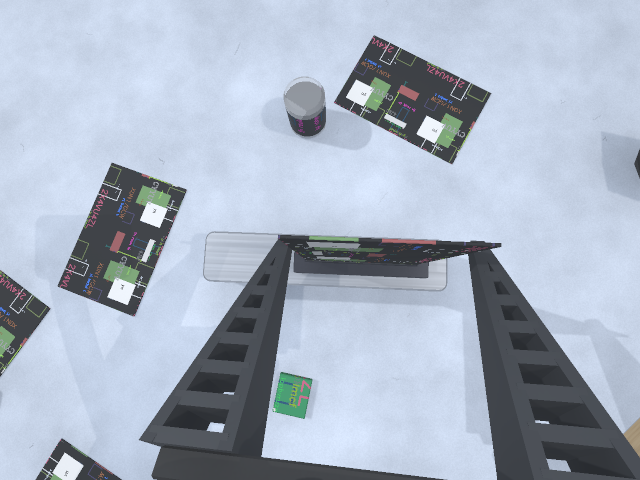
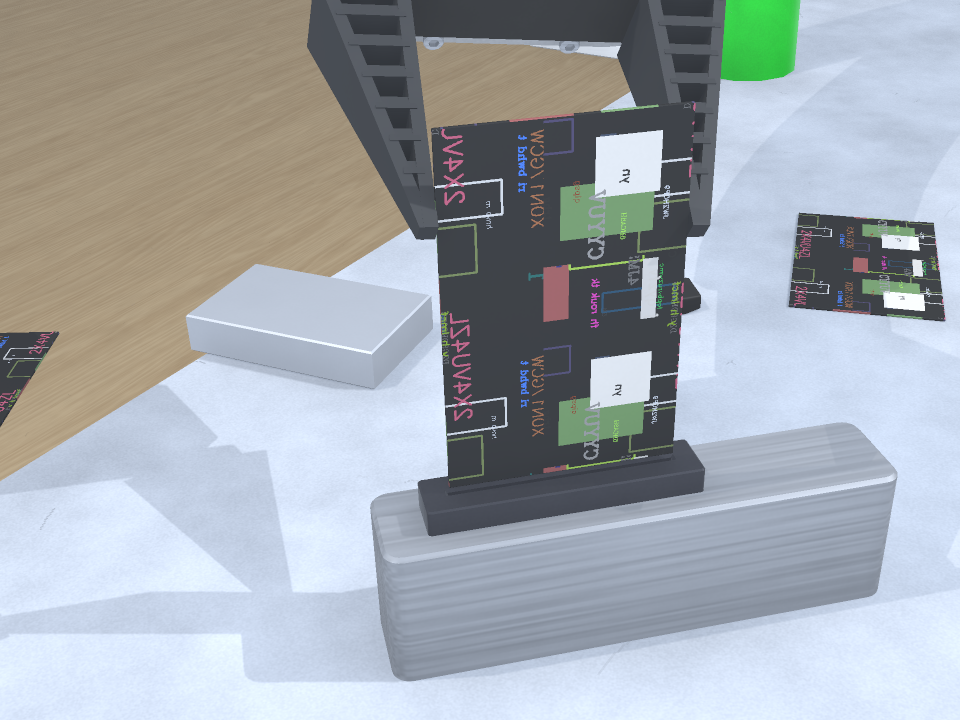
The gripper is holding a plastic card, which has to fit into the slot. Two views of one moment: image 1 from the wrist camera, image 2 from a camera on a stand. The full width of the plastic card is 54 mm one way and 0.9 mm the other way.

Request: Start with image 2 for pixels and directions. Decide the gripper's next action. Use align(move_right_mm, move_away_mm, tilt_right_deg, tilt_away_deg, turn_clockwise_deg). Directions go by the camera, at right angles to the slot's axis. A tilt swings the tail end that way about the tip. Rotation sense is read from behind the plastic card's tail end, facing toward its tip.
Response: align(-0.1, 0.0, 0, 0, 0)
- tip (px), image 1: [360, 261]
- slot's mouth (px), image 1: [360, 261]
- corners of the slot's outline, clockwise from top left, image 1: [307, 258], [414, 262], [414, 265], [307, 260]
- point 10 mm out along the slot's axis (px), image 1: [362, 260]
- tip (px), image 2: [562, 469]
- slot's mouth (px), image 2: [561, 474]
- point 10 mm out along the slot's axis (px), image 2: [561, 438]
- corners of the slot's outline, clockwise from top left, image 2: [451, 490], [667, 456], [669, 459], [452, 493]
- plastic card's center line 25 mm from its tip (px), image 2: [563, 378]
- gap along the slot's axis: 1.3 mm
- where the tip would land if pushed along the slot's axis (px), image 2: [562, 474]
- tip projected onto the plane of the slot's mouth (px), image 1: [360, 261]
